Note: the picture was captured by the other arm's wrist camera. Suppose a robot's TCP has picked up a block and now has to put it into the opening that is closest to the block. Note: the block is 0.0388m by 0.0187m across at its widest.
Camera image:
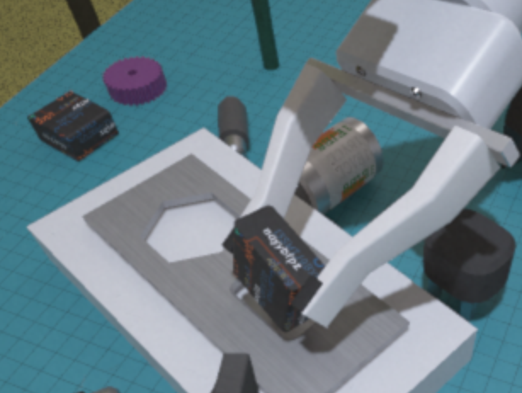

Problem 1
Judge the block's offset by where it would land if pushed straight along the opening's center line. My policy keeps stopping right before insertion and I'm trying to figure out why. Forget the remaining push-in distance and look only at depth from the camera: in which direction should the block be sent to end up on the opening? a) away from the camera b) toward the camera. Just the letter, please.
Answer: a

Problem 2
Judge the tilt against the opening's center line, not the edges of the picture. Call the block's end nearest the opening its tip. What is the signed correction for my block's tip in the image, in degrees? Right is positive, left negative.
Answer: 12°

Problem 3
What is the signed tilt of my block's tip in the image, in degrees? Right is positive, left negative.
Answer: -12°

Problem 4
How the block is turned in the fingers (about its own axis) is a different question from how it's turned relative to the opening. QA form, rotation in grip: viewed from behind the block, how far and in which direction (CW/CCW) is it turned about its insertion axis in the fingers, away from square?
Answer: 4° CCW

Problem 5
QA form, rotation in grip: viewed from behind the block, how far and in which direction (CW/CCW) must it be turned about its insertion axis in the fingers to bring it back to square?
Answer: 4° CW

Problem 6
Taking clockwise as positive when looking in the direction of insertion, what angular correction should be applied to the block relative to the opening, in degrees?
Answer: -4°

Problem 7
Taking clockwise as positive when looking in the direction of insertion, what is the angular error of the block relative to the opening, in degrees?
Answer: 4°

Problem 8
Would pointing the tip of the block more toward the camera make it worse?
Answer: No
